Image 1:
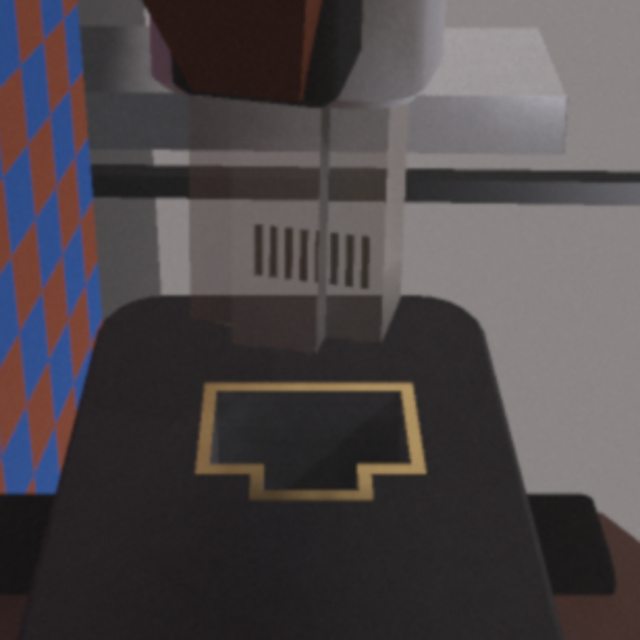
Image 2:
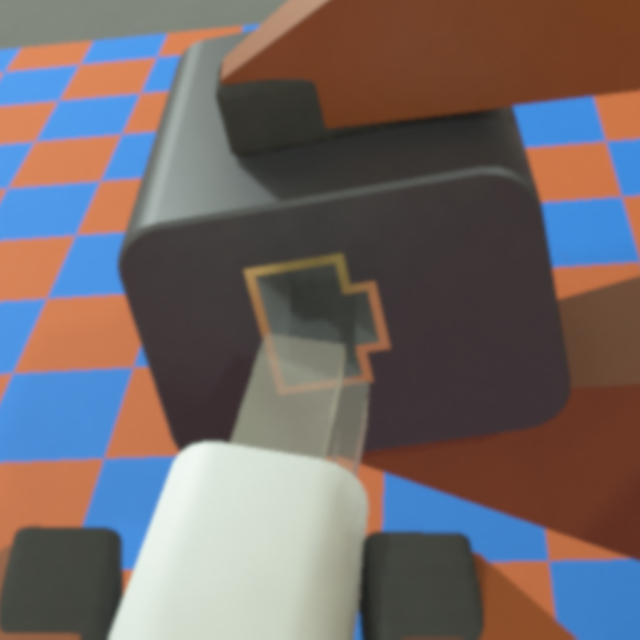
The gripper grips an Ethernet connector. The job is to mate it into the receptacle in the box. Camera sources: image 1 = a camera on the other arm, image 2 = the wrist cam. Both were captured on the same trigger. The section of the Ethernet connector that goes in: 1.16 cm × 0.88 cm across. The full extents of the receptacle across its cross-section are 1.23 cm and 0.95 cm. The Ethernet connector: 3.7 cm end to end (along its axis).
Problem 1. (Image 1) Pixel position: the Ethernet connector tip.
(297, 310)
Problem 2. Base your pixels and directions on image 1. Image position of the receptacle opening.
(309, 426)
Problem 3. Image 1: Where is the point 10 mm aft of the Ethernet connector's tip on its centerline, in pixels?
(300, 155)
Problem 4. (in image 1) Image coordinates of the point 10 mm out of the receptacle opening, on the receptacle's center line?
(310, 291)
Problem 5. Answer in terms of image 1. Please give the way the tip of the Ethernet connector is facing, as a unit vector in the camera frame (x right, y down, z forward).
[-0.01, 0.97, 0.25]
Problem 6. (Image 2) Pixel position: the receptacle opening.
(309, 326)
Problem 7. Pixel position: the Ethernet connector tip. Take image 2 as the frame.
(302, 393)
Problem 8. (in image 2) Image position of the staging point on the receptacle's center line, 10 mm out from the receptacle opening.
(306, 398)
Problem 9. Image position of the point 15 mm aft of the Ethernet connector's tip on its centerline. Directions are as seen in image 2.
(268, 527)
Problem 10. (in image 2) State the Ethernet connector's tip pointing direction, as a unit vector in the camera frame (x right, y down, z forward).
[0.20, -0.41, 0.89]
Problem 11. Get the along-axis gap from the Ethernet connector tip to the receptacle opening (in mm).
8
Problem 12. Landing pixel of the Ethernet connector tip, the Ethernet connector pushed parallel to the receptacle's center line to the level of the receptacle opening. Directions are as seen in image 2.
(305, 334)
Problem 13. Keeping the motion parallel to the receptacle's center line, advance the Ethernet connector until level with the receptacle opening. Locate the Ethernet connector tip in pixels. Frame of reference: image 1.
(297, 420)
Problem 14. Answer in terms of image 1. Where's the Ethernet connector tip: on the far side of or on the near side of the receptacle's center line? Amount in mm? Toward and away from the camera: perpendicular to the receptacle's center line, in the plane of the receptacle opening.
1 mm to the far side
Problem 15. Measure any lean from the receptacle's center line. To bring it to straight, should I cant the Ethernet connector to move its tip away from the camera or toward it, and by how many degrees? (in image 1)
Tip away from the camera, 7.8°
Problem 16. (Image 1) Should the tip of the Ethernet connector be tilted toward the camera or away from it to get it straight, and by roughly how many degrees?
Away from the camera, 7.8°
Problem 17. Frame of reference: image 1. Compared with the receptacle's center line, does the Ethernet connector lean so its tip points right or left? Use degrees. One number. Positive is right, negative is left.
-0.7
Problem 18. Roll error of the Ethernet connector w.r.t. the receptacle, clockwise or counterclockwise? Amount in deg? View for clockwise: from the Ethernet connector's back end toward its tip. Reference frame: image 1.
14.9° clockwise
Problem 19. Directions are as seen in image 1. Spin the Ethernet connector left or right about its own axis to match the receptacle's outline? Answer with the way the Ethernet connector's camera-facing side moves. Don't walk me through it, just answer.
right
